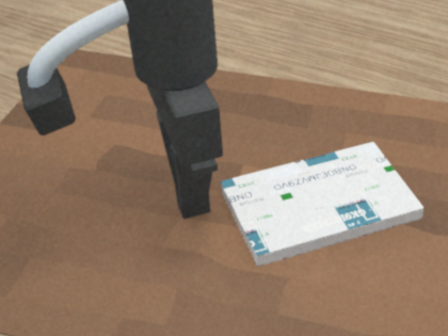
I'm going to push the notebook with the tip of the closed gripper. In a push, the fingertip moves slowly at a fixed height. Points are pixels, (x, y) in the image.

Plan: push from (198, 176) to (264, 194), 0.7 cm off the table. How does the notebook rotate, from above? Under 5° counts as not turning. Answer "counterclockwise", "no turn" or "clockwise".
counterclockwise
